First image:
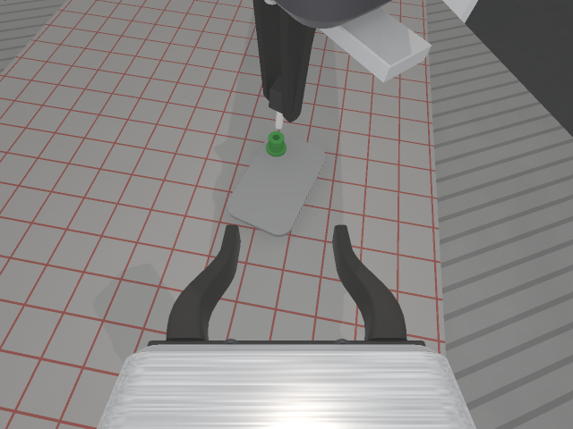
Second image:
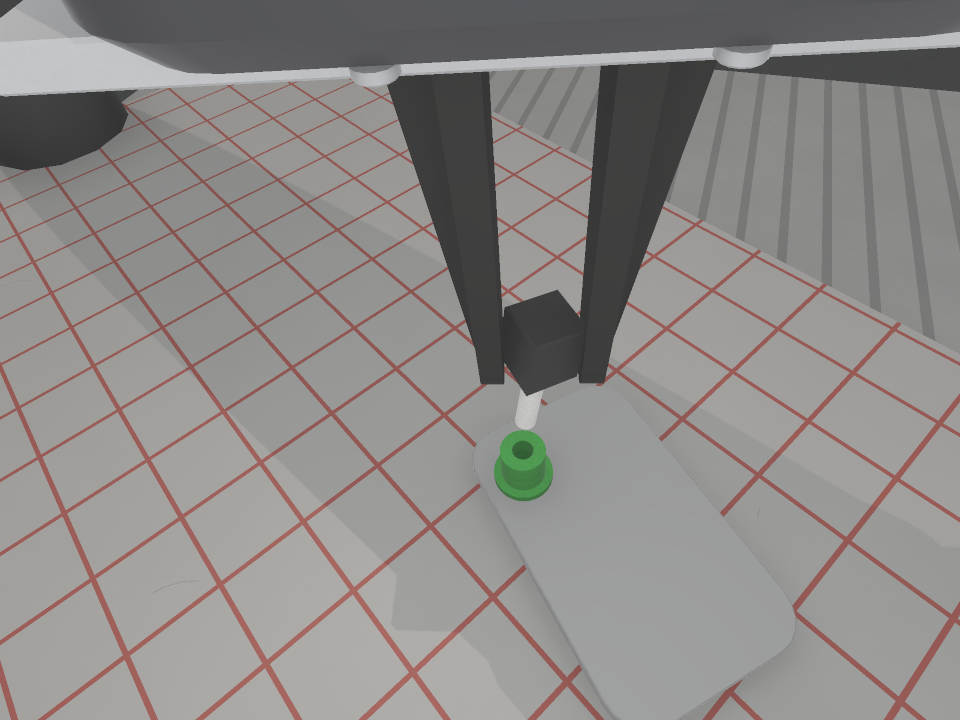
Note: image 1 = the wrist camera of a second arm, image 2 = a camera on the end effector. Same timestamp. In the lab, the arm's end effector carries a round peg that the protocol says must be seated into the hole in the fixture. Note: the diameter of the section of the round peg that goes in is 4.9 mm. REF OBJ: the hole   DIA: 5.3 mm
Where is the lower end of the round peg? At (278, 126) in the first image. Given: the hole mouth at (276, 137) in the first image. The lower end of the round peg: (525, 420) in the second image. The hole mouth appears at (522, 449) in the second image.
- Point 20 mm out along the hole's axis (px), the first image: (276, 116)
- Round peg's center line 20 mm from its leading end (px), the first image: (281, 106)
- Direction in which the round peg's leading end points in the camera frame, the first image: [-0.11, 0.32, 0.94]
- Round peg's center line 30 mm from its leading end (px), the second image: (542, 338)
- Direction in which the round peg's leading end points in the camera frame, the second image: [-0.05, 0.62, 0.79]
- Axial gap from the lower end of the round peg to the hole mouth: 11.0 mm
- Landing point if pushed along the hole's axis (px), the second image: (525, 444)
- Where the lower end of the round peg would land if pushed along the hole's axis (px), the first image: (278, 137)
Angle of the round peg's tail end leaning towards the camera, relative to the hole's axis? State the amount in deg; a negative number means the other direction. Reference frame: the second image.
0
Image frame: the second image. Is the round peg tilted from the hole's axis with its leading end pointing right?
No
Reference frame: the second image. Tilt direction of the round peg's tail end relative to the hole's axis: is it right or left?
Right
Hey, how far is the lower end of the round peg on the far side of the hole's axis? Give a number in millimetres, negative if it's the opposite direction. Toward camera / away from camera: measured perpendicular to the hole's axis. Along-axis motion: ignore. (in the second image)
+1.5
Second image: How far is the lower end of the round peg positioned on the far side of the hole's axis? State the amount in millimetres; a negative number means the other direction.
+1.5
